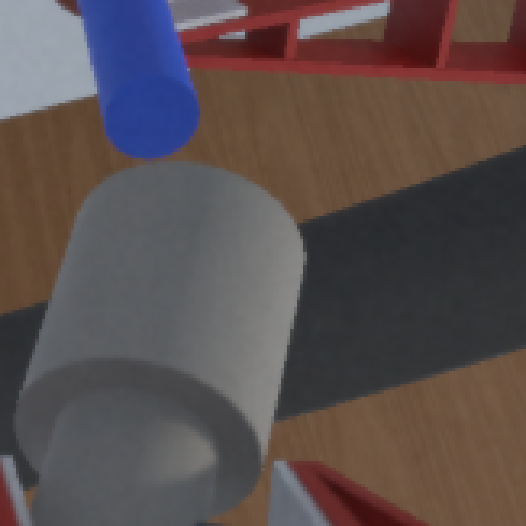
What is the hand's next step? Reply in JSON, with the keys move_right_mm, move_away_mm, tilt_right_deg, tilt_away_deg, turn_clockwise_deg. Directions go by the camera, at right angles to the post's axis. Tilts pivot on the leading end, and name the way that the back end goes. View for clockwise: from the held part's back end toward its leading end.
{"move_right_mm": -0.3, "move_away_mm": 1.3, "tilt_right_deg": 20, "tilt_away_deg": -7, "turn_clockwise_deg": 0}
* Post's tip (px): (151, 117)
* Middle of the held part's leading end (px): (188, 245)
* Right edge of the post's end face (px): (198, 104)
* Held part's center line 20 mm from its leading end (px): (144, 413)
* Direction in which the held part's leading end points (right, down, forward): [0.30, -0.72, 0.63]
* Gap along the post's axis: 25.9 mm
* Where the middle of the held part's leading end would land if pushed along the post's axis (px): (151, 105)
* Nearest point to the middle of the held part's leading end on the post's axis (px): (188, 259)
